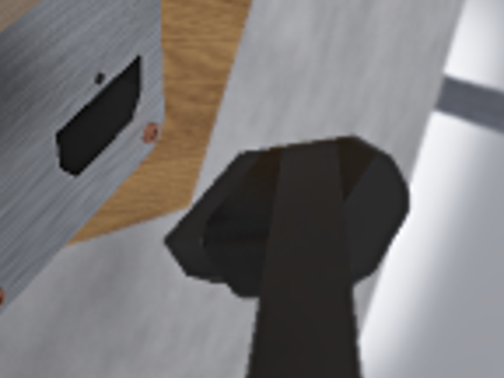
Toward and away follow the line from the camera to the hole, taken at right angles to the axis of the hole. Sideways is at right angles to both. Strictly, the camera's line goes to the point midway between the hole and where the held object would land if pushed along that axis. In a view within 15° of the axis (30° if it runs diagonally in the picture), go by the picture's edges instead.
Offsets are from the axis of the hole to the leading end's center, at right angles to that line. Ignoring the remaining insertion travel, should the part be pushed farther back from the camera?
No.
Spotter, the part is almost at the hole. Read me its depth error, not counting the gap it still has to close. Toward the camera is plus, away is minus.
-10.8 mm
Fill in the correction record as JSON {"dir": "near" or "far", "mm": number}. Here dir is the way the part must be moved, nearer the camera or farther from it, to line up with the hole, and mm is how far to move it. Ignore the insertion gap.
{"dir": "near", "mm": 10.8}
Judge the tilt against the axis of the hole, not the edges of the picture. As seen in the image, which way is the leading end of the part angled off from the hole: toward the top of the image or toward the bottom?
bottom
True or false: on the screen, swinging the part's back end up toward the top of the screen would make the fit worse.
True
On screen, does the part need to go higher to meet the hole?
Yes
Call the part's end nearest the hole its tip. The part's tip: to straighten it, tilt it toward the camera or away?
Toward, by 30°.
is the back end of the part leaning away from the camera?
no
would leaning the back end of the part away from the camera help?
yes
